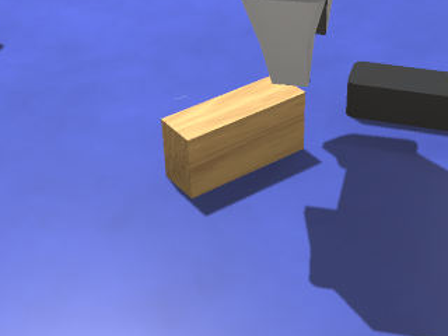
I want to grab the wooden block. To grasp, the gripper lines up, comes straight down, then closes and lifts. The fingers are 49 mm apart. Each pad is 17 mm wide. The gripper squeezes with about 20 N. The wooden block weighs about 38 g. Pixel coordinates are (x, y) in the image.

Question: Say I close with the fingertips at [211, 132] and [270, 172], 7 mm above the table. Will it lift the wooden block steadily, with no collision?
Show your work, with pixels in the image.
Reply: Way in: clear.
The fingers overlap it by 28 mm from their tips.
Width at the pads: 24 mm
Once gripped, the pads press on it head-on.
Weight: about 38 g
Center of mass: [235, 134], 1 mm horizontally from the middle of where it's gripped
The pads can hold that.
Answer: Yes
